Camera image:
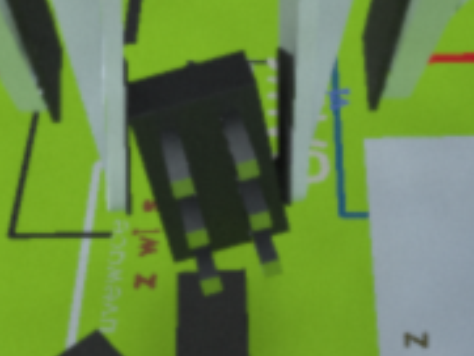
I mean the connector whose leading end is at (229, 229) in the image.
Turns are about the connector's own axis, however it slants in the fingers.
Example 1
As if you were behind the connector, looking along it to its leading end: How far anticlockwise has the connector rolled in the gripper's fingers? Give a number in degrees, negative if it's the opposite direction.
-15.4
